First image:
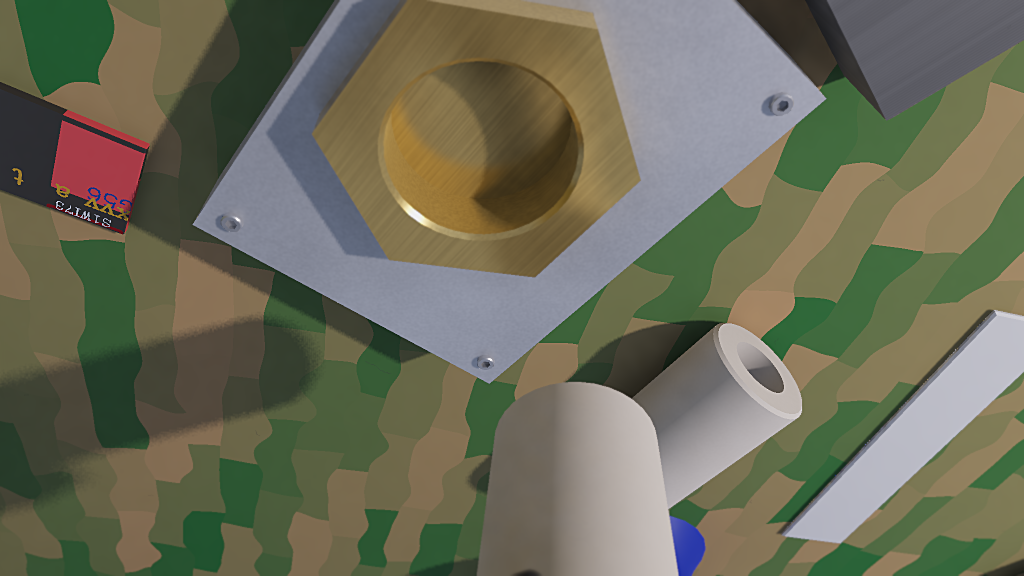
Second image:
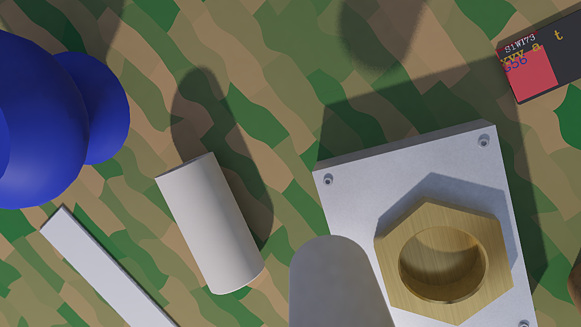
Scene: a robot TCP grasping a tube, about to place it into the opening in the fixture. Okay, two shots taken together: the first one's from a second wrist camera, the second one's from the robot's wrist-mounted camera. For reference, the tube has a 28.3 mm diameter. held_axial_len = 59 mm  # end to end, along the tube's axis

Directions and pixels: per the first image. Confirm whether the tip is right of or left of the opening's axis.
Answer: right
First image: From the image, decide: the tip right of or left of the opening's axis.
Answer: right
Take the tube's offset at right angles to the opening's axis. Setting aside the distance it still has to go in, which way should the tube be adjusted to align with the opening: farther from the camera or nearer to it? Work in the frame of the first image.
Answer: Nearer
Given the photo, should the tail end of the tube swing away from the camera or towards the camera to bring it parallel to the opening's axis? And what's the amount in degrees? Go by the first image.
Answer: away, 9°
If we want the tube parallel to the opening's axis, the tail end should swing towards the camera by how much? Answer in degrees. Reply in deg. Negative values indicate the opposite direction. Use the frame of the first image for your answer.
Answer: -9
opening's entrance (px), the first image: (481, 157)
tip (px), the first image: (575, 445)
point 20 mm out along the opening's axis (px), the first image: (480, 227)
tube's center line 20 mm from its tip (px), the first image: (576, 540)
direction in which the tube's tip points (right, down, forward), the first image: [0.07, -0.52, 0.85]
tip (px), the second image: (329, 272)
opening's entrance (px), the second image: (442, 266)
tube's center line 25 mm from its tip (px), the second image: (338, 318)
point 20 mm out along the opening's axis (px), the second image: (452, 294)
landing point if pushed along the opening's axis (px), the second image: (336, 237)
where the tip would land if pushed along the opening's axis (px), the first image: (561, 331)
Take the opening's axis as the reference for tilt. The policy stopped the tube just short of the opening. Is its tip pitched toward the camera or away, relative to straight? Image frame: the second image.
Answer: Its tip is pitched toward the camera.
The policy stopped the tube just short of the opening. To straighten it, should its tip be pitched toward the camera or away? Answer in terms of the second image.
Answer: Its tip should be pitched away from the camera.
